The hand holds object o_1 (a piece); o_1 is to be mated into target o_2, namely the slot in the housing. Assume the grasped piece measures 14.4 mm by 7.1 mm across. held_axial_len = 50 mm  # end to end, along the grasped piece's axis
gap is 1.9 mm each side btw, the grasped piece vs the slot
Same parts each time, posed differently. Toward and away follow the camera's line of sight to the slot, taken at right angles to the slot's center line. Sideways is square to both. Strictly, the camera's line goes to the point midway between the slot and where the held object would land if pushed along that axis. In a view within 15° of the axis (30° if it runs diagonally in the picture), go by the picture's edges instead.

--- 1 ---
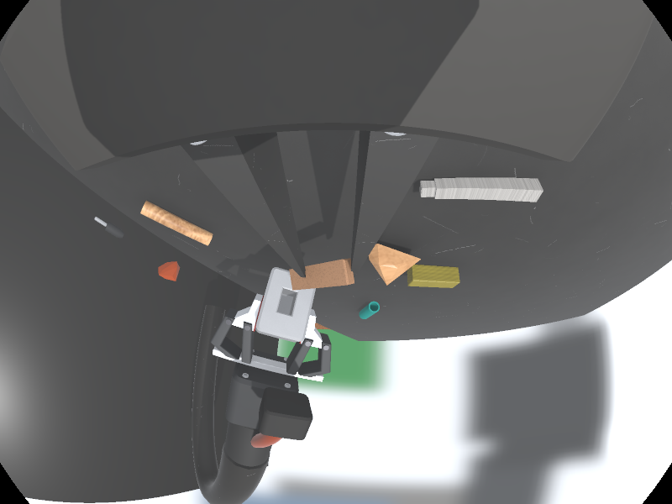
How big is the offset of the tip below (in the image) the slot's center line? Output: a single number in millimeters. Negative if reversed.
-13

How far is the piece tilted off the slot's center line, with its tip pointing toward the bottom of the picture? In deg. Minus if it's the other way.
-5.7

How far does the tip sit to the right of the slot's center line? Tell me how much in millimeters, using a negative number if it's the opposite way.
+2

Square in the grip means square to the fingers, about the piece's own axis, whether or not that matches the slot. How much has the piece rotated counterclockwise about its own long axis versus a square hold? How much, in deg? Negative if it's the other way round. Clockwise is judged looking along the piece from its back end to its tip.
+15.8
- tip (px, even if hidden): (294, 279)
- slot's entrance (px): (287, 301)

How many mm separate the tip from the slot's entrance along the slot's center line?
Can't tell exactly when looking along the axis: roughly 0 to 16 mm. A side view would settle it.

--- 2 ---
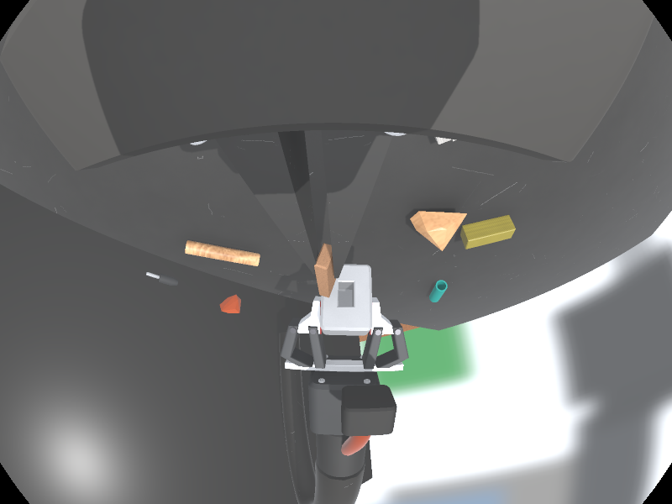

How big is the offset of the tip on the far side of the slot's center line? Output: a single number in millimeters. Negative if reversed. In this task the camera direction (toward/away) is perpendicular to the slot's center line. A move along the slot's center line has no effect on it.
+4

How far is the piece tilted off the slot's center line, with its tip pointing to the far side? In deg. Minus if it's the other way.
-1.4

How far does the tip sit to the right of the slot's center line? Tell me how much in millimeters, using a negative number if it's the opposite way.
-13

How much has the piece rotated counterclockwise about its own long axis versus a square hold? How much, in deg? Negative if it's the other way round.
-17.1
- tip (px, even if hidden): (327, 287)
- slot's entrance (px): (345, 293)
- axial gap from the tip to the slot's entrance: 2 mm

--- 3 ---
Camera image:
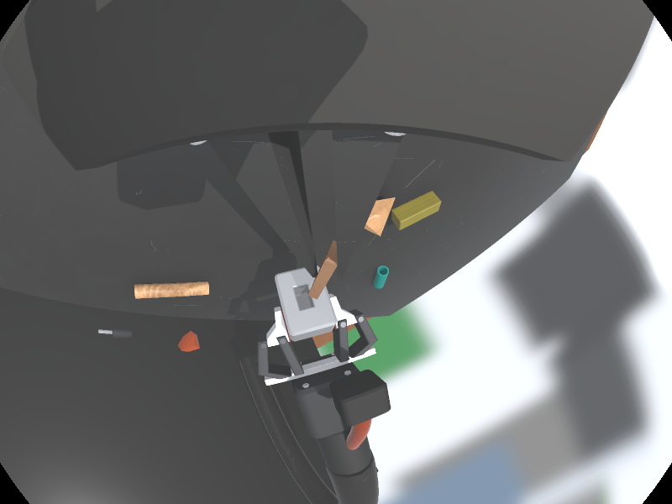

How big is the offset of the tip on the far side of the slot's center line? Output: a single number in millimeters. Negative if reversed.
+3

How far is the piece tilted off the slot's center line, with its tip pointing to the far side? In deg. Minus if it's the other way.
-4.1

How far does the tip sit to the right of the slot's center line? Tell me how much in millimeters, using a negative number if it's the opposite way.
+8

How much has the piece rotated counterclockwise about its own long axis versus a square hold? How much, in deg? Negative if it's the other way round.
-16.1
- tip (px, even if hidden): (315, 289)
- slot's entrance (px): (303, 296)
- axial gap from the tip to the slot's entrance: 10 mm

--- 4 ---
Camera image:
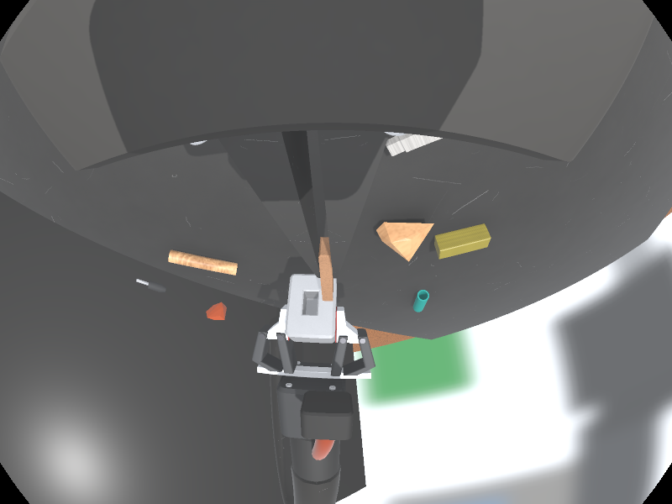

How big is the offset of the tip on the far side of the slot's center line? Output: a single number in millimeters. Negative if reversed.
0

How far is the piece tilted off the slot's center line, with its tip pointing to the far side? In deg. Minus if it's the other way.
-10.0

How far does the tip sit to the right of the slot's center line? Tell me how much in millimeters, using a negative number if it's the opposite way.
+14

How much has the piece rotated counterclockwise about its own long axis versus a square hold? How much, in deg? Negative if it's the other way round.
0.0
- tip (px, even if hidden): (328, 292)
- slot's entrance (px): (310, 302)
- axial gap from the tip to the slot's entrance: 11 mm

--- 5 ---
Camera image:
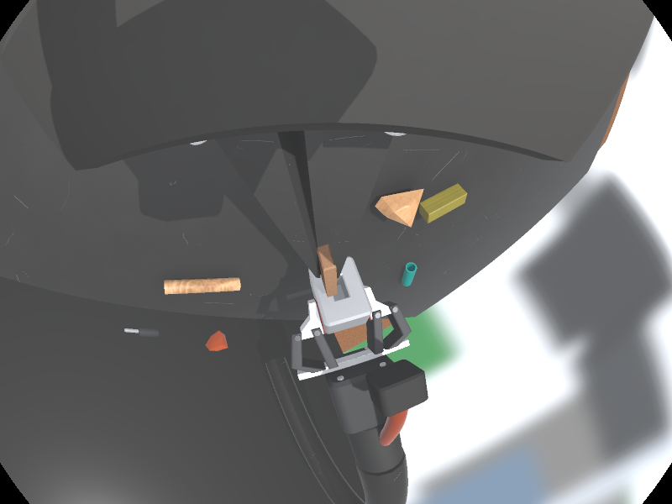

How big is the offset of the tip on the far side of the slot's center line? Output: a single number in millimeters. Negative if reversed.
-3

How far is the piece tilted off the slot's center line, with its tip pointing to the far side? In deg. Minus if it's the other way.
+4.6

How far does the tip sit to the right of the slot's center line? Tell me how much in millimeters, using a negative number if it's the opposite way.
-7

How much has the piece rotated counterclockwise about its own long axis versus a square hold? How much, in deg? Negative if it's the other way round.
+19.2
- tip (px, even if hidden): (329, 286)
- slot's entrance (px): (338, 287)
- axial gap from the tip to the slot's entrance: 6 mm

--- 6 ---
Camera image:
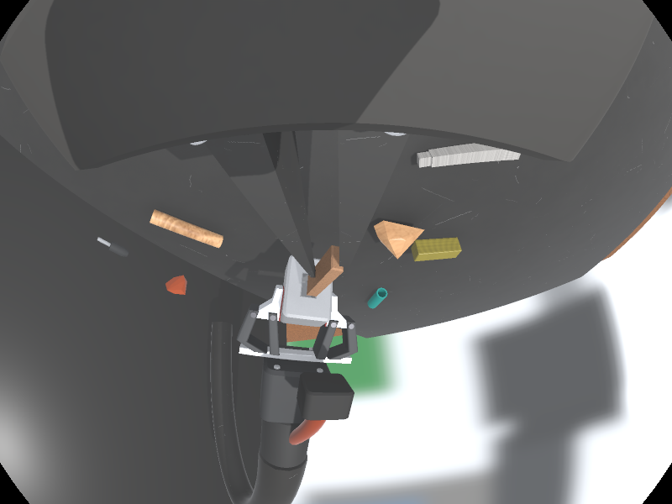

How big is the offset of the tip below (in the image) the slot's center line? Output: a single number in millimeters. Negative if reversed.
+5

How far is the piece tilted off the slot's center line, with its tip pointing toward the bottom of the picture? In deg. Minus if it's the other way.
0.0

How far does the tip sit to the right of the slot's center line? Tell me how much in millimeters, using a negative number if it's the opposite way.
0

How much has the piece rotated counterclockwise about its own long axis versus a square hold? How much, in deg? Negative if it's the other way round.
+0.2
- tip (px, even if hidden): (311, 286)
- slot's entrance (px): (309, 284)
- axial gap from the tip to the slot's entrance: 11 mm

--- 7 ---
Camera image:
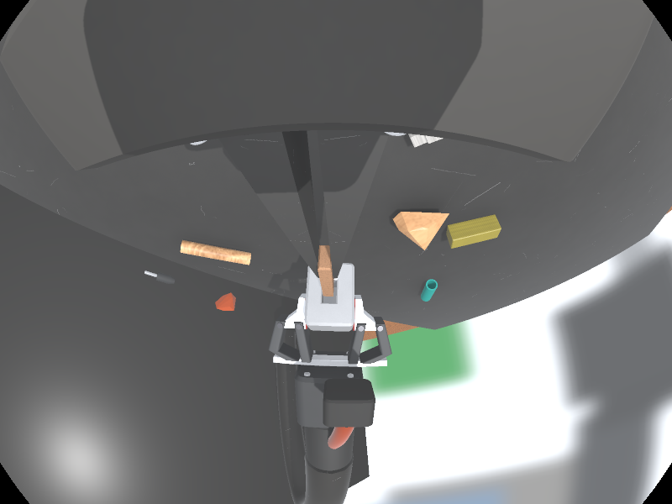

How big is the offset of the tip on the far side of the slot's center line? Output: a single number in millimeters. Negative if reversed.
0

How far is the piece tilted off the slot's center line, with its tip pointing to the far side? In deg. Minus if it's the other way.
0.0

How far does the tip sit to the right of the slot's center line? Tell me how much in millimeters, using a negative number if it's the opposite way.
0

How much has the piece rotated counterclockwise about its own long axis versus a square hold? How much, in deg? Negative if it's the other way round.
0.0
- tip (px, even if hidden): (328, 286)
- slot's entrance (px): (329, 290)
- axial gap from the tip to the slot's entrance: 9 mm

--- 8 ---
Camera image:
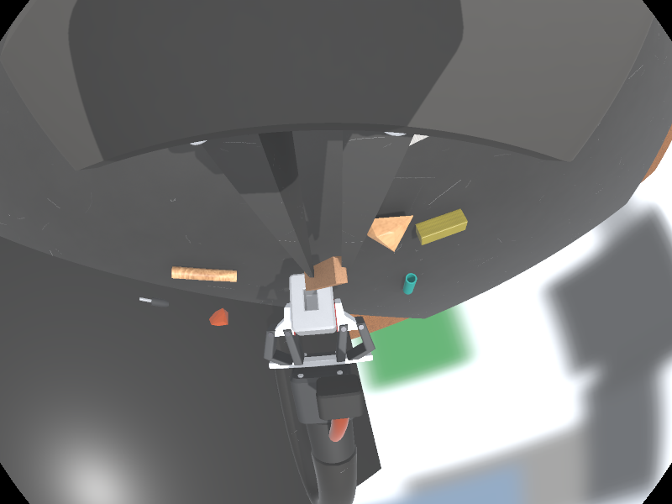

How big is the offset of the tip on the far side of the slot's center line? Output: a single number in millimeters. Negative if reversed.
+4

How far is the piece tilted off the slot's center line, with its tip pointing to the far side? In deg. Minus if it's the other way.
+21.3

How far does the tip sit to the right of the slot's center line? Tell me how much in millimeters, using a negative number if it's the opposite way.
+4

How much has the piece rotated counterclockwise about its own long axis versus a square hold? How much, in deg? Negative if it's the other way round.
+8.5
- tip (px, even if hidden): (309, 280)
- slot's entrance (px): (310, 298)

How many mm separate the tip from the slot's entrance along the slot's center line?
Can't tell exactly from this far: roughly 13 to 35 mm. A closer look would help.
